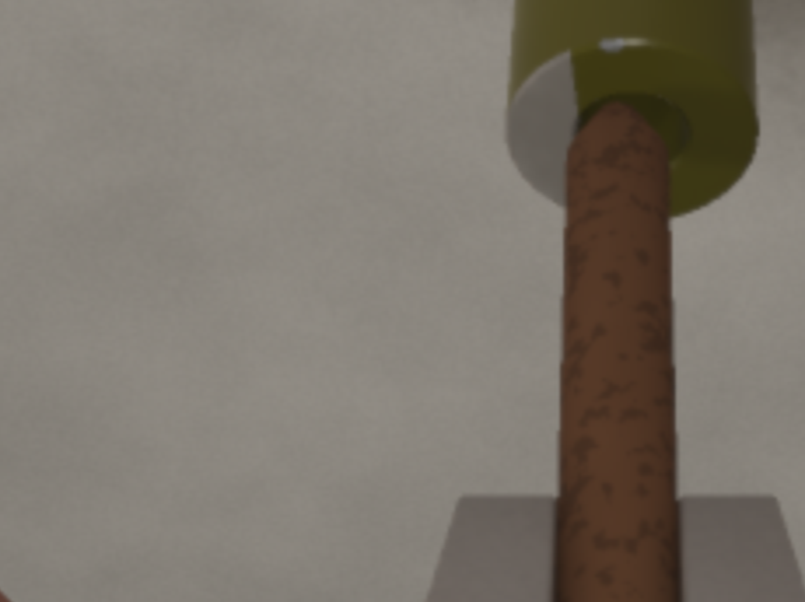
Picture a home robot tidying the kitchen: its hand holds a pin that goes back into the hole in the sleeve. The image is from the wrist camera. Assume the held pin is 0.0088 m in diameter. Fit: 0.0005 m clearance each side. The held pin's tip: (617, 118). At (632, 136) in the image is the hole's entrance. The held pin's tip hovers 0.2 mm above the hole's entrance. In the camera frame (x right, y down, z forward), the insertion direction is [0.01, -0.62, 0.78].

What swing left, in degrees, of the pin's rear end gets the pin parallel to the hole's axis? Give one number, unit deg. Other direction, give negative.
+1
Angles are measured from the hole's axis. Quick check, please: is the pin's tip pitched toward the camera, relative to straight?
No
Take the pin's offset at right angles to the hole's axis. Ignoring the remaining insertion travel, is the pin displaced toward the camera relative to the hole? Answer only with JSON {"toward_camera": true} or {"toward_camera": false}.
{"toward_camera": true}
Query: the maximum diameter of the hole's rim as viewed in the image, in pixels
111 px
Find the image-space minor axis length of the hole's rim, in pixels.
80 px
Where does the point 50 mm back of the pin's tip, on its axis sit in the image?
(617, 587)
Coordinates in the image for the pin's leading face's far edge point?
(617, 133)
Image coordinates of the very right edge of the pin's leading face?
(638, 118)
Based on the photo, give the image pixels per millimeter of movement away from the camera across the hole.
8.3
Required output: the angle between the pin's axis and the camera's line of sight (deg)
41°
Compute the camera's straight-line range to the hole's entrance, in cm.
21.0 cm
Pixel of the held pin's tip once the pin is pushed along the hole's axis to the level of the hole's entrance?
(617, 116)
